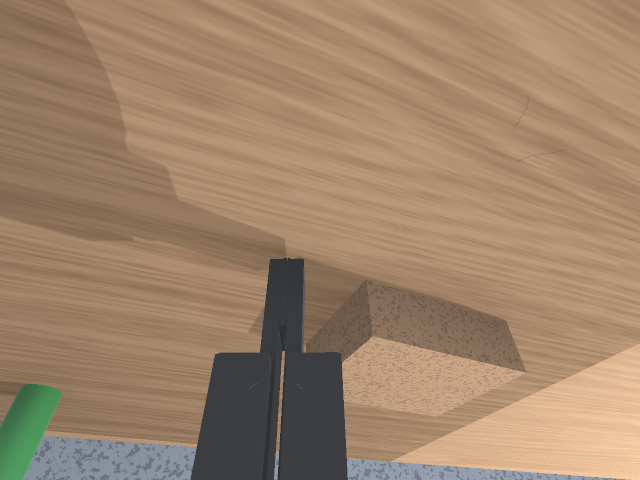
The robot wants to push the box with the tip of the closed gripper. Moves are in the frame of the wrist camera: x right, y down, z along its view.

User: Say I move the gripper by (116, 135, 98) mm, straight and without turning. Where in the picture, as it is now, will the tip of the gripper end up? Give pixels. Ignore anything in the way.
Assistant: (484, 472)

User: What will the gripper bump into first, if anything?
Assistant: The box

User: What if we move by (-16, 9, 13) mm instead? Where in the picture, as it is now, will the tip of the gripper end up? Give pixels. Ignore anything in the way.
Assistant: (251, 293)

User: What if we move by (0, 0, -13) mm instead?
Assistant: (285, 276)

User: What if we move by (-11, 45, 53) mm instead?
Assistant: (275, 350)

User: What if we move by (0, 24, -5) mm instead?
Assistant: (287, 341)
